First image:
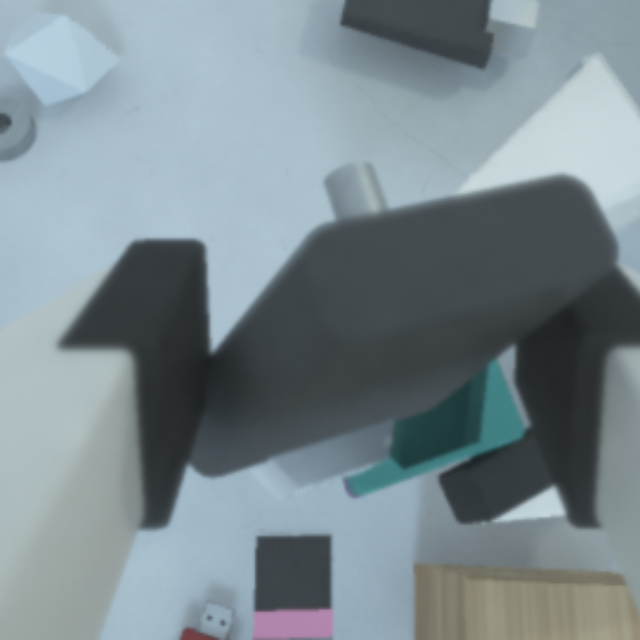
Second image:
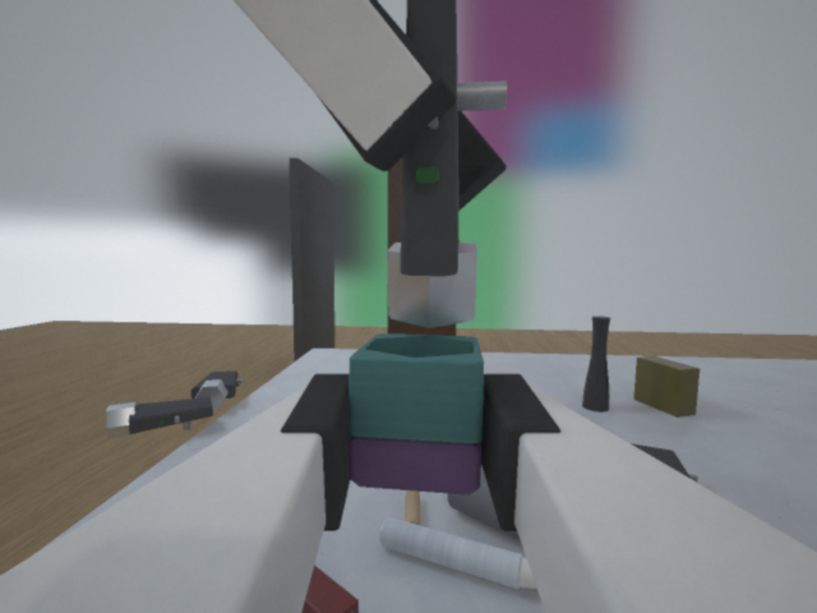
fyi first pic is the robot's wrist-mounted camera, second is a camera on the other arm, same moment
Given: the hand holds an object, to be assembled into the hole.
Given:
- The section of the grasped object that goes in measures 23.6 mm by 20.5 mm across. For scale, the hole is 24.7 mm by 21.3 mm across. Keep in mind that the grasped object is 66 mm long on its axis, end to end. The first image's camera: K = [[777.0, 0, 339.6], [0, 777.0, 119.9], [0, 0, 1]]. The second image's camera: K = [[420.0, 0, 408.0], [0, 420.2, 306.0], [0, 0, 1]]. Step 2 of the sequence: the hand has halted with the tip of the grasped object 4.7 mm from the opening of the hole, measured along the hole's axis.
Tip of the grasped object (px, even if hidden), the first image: (295, 413)
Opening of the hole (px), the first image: (416, 384)
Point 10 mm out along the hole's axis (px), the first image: (426, 374)
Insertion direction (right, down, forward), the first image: [-0.05, 0.46, 0.89]
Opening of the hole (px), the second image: (421, 345)
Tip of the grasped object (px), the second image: (433, 312)
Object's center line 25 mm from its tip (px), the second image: (433, 210)
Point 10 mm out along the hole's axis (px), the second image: (422, 296)
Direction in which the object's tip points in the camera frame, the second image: [0.01, 0.96, 0.29]
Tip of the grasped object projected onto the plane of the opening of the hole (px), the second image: (432, 331)
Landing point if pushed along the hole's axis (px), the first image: (295, 417)
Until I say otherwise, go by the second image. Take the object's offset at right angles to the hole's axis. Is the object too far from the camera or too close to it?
Too far from the camera, by 19 mm.
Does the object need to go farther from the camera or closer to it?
Closer to the camera, by 19 mm.
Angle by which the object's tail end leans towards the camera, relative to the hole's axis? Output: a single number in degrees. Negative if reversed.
12
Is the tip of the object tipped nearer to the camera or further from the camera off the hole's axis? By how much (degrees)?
12° further
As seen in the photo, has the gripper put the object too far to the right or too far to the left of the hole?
It has put it too far to the right.
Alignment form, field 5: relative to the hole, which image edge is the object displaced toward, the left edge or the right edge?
Right edge
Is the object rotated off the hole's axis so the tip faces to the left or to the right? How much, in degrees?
1° right
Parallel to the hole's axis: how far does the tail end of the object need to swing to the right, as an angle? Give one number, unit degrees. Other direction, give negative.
1
